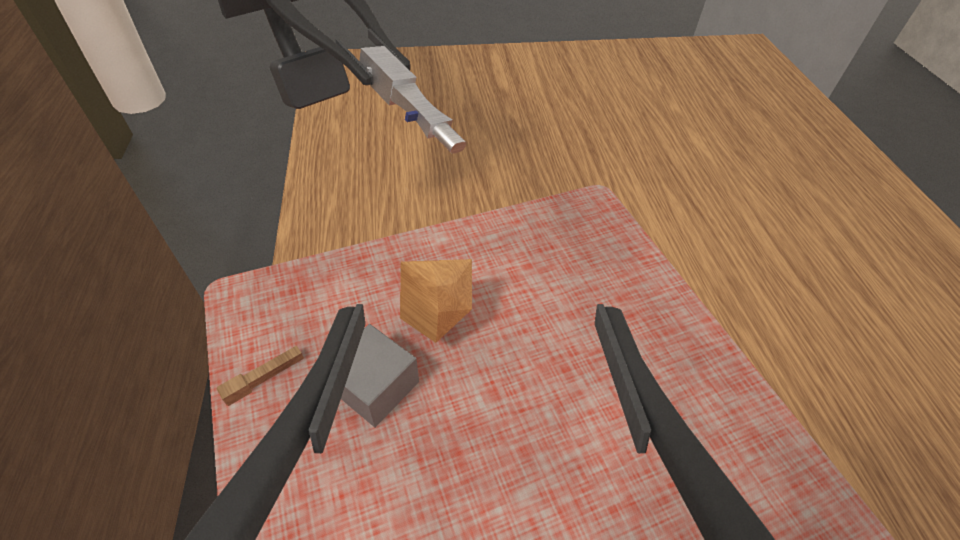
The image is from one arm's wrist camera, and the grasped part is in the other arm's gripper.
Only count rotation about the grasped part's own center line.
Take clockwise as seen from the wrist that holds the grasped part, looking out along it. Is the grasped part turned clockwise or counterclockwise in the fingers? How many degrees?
12° counterclockwise
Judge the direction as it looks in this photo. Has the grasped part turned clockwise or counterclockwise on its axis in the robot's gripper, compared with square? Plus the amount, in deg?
12° clockwise
